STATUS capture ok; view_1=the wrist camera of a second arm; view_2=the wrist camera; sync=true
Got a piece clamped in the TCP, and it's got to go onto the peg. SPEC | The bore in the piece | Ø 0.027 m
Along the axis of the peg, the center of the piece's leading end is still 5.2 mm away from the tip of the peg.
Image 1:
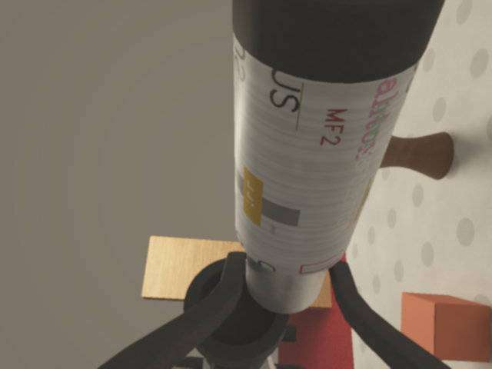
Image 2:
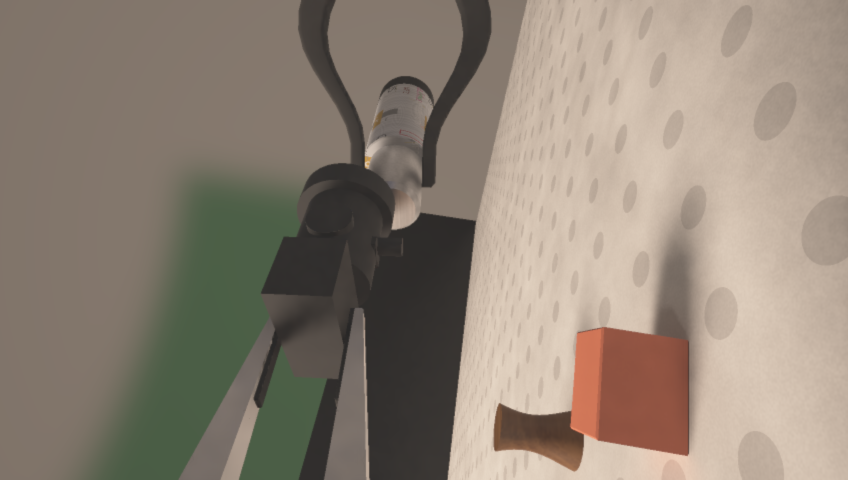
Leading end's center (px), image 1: (236, 304)
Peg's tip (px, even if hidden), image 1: (283, 280)
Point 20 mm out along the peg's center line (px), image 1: (278, 305)
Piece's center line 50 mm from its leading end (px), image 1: (236, 347)
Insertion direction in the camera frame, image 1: [0.02, -0.64, -0.77]
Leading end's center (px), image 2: (349, 200)
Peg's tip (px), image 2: (390, 209)
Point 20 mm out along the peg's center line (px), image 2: (384, 241)
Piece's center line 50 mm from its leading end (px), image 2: (321, 303)
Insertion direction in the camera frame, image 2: [0.04, -0.66, 0.75]
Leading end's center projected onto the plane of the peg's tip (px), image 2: (351, 193)
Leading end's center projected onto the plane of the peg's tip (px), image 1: (236, 297)
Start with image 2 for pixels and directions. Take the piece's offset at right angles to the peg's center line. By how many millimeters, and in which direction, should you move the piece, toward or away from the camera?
4 mm away from the camera
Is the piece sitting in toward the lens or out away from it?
in
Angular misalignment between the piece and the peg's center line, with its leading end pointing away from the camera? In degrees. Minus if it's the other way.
-3
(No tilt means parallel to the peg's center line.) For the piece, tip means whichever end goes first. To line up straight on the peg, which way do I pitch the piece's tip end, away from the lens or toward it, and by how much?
Away from the lens, 3°
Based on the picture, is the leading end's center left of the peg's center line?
Yes
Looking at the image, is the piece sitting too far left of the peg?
Yes
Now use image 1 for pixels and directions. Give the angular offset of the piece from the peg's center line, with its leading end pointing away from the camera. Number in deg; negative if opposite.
-3
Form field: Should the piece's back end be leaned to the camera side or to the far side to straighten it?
The back end should be leaned 3° to the camera side.
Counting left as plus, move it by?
-15 mm
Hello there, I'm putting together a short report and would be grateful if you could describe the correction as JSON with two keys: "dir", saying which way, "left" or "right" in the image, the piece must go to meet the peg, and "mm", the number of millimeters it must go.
{"dir": "right", "mm": 15}
